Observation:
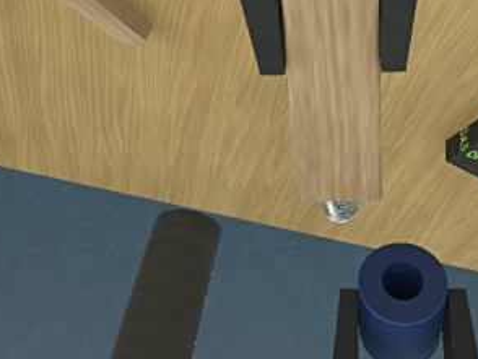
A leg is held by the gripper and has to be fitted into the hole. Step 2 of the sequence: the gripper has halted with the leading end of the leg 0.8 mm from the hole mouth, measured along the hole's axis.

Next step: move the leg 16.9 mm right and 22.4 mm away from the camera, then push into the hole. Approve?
No. That move goes the wrong way. Tilt the leg's rear end 8° away from the camera, pivoting on its tip. Move the leg 16.9 mm right and 22.4 mm towards the camera. Then push it straight in.
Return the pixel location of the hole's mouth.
(402, 280)
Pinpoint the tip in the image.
(340, 207)
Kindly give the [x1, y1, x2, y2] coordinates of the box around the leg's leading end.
[324, 193, 357, 222]
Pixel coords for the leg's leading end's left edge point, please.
(324, 207)
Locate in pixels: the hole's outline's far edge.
(401, 262)
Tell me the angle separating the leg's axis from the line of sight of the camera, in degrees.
29°
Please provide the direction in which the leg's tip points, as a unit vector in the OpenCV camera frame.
[0.01, 0.66, 0.75]
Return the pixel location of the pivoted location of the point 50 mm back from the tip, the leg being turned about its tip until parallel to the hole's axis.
(333, 78)
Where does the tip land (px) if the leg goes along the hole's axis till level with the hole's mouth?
(340, 209)
